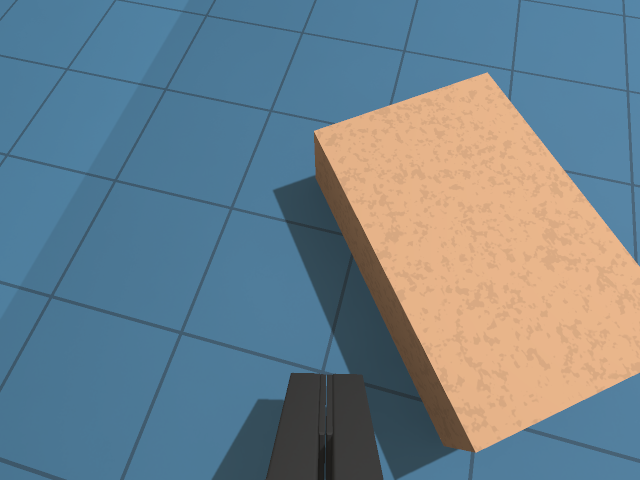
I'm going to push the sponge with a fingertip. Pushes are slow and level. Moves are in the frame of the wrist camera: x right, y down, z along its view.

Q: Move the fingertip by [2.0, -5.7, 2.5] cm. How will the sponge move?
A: It slides, and turns clockwise by about 15° (seen from above).

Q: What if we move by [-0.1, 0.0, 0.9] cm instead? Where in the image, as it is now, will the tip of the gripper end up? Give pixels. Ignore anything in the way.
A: [322, 387]

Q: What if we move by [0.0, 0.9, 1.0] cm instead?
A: [325, 414]
